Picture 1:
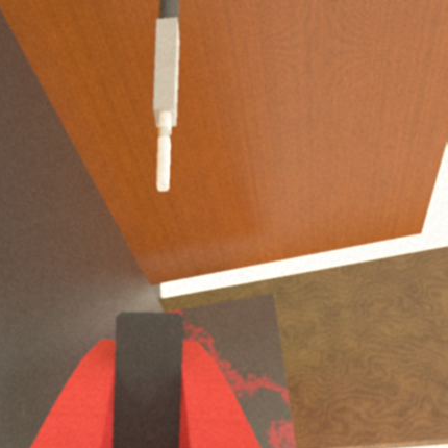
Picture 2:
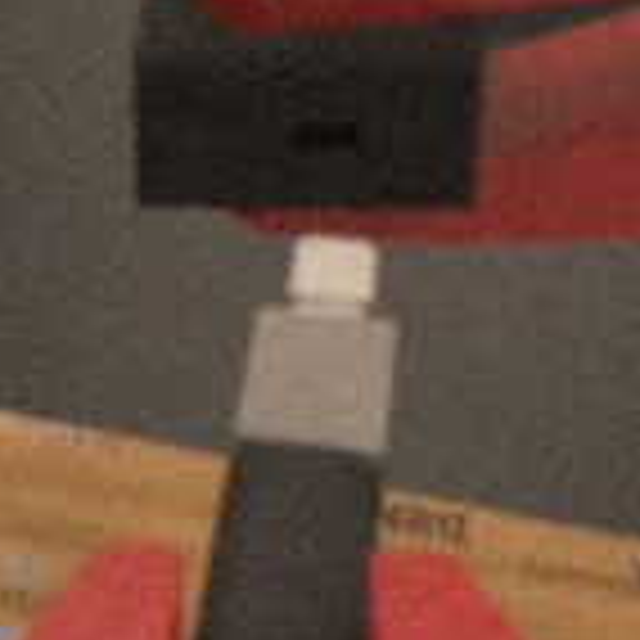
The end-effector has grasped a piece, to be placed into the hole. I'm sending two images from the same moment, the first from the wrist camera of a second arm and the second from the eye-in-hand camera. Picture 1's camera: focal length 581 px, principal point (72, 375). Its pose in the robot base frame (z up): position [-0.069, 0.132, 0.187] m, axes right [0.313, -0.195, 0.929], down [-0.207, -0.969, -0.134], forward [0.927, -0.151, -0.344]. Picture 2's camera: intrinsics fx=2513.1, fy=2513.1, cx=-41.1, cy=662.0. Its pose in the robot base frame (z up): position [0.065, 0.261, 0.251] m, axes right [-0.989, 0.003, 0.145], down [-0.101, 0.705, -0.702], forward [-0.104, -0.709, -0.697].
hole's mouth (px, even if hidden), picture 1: (149, 314)
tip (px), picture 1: (162, 186)
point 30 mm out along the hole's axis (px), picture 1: (155, 134)
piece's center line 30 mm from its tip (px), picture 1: (169, 6)
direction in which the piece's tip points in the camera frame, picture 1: [-0.04, 1.00, 0.01]
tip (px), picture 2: (337, 252)
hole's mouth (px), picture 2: (327, 138)
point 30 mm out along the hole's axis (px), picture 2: (329, 346)
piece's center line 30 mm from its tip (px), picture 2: (299, 514)
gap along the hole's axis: 21 mm
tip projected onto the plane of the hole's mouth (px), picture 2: (334, 115)
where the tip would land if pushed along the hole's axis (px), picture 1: (158, 314)
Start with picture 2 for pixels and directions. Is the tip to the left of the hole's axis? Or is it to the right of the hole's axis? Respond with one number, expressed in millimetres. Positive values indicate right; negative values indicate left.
1
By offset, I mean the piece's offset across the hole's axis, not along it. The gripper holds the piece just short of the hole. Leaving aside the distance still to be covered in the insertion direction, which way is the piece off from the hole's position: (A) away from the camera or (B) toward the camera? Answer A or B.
B
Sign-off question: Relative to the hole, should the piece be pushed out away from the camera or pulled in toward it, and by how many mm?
Out away from the camera, 2 mm
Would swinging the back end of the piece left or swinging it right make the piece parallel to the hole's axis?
right
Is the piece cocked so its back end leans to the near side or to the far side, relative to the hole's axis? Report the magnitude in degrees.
0°
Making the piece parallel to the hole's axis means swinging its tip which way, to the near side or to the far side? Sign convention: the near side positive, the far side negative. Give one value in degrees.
0
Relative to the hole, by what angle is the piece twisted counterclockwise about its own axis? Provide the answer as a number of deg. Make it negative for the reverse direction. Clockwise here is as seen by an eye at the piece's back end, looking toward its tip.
-5
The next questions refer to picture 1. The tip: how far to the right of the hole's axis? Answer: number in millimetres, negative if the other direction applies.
2
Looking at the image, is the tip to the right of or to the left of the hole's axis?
right
